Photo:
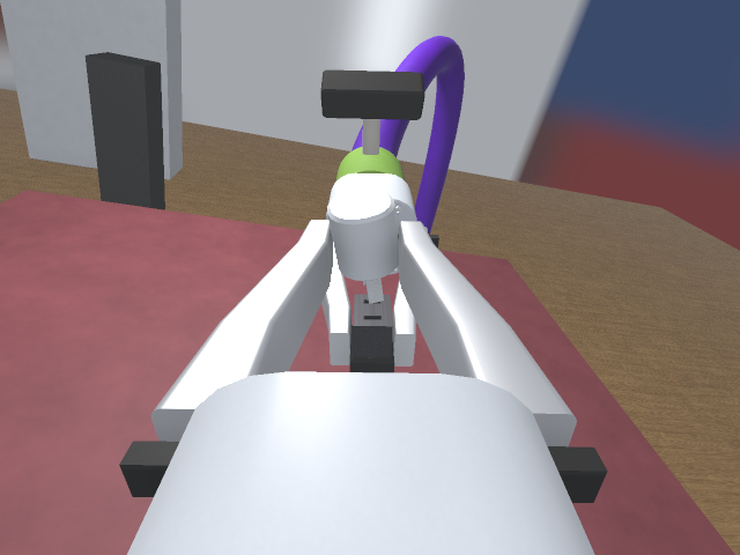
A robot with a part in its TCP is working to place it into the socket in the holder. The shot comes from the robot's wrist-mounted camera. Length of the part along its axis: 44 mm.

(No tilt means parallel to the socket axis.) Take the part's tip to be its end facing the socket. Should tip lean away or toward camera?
toward

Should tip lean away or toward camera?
toward

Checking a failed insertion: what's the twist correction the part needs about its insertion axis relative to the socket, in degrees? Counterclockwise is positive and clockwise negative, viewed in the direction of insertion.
-11°

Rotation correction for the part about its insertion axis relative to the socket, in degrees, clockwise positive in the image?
+11

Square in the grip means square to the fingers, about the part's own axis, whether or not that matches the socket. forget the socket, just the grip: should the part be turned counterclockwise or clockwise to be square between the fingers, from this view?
clockwise

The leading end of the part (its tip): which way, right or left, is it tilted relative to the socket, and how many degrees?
Right, 7°

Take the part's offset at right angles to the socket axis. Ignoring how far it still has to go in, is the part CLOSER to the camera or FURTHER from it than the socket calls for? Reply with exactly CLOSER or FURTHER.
CLOSER

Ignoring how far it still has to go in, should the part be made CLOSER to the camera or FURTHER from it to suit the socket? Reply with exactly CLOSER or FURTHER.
FURTHER
